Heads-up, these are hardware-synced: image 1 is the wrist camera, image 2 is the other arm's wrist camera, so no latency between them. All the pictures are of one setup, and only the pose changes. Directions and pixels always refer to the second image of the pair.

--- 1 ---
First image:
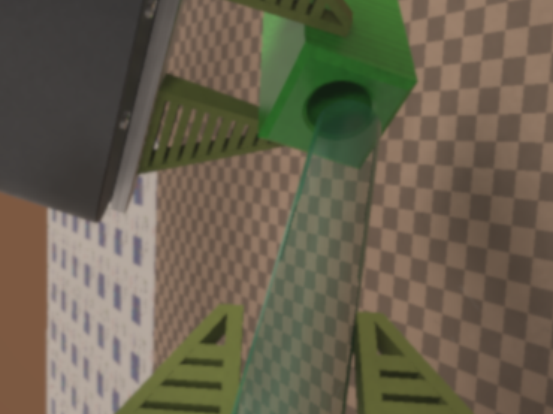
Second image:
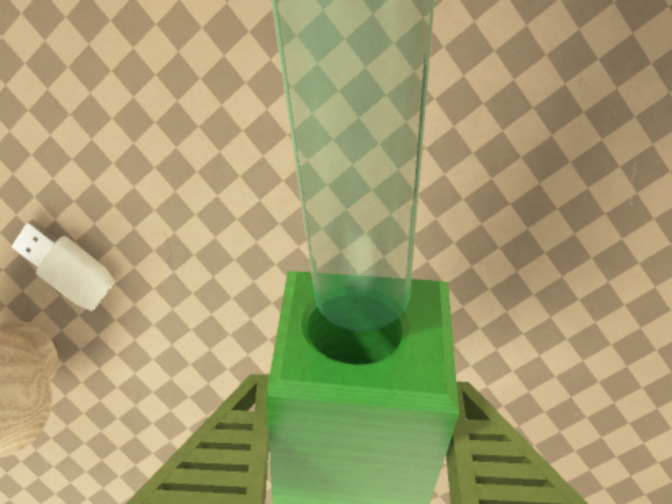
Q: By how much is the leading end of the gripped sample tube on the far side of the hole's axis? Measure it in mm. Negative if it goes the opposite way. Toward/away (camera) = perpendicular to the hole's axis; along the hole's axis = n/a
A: 3
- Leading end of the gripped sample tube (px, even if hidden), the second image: [361, 293]
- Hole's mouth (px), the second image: [355, 323]
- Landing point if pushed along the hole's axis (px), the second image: [359, 313]

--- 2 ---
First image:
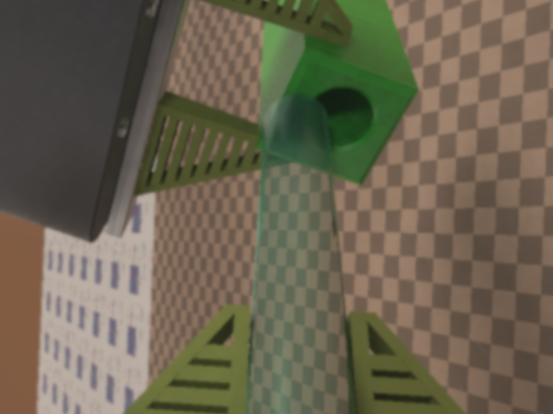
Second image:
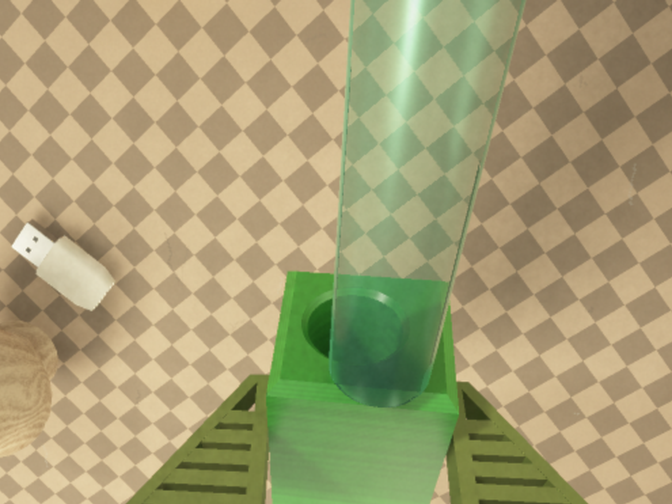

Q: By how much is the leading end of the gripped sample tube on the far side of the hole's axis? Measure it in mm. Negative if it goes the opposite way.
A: -10
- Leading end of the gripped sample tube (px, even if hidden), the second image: [378, 369]
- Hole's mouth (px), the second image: [355, 323]
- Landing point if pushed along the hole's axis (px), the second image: [378, 371]
